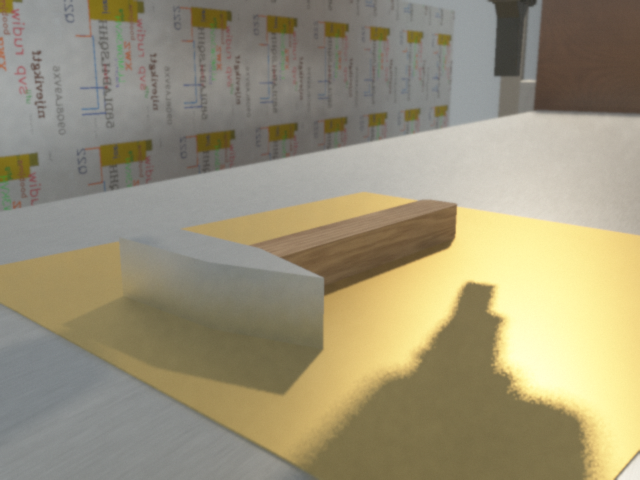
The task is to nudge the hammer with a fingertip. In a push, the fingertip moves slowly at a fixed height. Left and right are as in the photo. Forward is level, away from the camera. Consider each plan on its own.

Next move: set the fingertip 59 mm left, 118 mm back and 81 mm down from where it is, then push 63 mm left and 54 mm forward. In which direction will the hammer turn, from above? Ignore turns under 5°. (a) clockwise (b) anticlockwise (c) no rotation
b

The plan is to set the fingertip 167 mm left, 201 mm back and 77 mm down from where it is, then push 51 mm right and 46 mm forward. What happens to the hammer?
It slides, and turns counterclockwise by about 30° (seen from above).

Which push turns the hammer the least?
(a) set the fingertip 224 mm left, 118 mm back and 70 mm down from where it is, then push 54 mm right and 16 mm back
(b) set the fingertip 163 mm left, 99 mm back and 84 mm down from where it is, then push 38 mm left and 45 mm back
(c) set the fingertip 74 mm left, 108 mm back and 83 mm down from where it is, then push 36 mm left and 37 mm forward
(a)

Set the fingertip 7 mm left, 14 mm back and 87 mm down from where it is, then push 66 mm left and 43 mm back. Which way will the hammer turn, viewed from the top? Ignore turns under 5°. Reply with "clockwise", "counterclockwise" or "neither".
counterclockwise

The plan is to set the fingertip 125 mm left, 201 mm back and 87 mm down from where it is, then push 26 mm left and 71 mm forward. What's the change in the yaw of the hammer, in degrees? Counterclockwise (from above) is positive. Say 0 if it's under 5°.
20

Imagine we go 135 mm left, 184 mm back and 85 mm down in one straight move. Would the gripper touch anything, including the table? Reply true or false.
true

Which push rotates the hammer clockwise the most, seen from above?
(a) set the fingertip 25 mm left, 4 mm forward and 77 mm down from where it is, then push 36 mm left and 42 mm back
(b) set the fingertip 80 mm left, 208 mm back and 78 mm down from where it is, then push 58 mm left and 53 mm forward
(b)

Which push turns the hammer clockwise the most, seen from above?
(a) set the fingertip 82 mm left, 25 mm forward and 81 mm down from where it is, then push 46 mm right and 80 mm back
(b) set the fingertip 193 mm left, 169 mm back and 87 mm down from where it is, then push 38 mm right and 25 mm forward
(a)
